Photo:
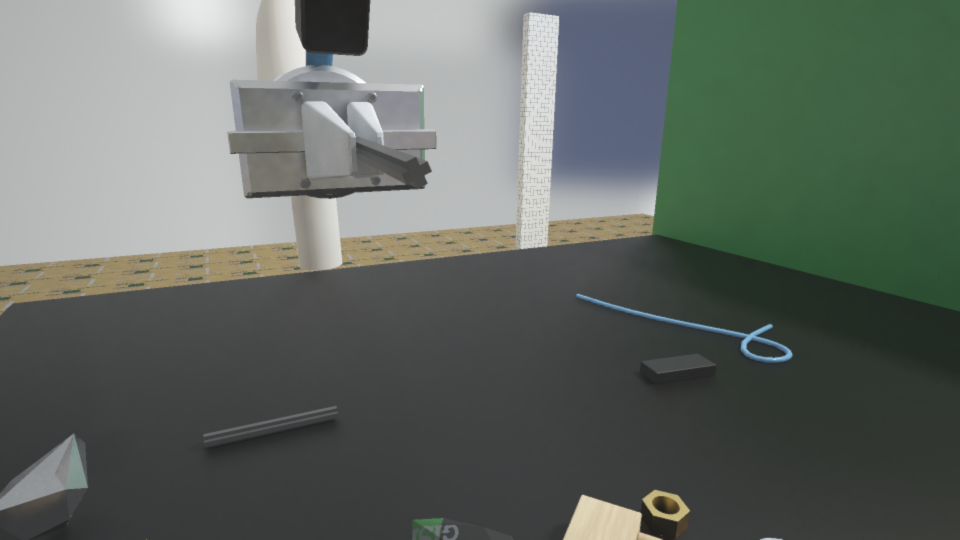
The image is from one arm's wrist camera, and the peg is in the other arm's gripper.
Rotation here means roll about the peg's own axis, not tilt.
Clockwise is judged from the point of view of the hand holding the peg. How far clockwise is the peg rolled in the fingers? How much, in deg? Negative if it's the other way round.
23
